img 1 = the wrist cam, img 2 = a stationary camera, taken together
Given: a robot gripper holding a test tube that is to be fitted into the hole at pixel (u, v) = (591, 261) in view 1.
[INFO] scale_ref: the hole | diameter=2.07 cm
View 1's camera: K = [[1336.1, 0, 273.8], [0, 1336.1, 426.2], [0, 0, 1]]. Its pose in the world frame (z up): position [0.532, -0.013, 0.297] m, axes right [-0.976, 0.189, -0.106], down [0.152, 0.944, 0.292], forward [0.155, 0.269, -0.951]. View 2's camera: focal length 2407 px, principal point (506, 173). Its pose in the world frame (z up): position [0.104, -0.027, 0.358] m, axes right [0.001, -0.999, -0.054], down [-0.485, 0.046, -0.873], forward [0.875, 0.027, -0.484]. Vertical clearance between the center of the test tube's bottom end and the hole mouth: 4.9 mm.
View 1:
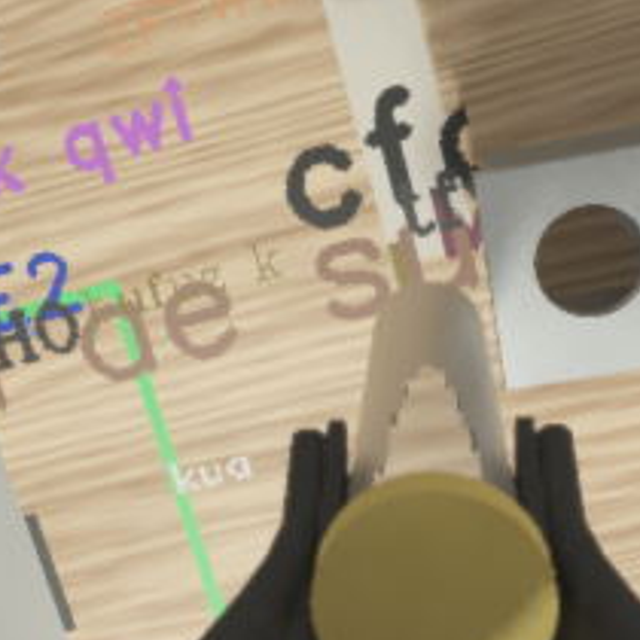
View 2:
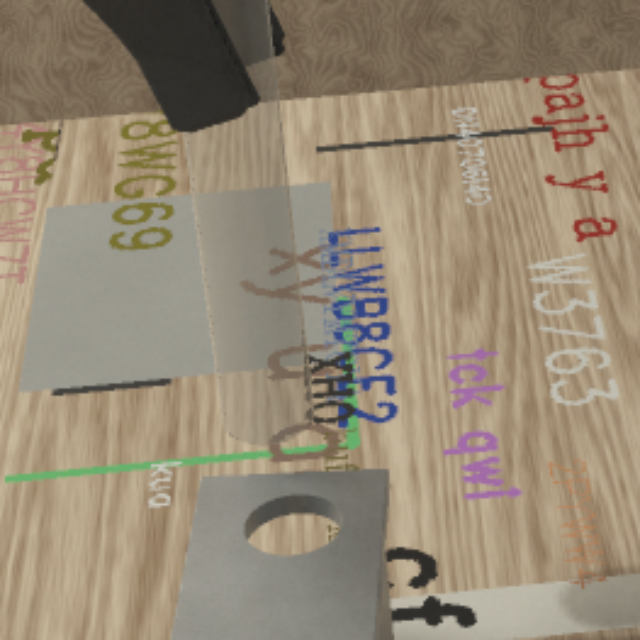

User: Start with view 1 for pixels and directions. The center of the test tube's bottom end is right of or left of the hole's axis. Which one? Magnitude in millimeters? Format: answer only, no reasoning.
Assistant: 29.0 mm left

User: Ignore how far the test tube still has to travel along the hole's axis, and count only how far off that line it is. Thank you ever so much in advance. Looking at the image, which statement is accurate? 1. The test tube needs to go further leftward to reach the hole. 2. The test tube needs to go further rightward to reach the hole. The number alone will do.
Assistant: 2

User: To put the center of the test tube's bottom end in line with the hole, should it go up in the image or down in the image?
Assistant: up

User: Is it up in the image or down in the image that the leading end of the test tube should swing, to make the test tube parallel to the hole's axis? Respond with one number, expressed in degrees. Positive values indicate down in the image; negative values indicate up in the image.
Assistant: 0.1

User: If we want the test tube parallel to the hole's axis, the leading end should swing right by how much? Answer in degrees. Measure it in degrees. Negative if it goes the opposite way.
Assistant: 0.0
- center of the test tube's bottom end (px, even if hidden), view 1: (428, 334)
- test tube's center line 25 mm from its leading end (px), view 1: (428, 369)
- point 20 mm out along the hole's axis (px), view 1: (606, 282)
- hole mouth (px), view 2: (293, 524)
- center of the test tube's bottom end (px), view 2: (269, 421)
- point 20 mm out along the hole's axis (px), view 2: (284, 445)
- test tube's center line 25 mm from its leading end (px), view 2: (257, 324)
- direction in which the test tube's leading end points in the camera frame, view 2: [0.06, 0.87, 0.48]
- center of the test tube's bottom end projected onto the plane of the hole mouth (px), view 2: (271, 439)
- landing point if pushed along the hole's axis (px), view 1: (428, 328)
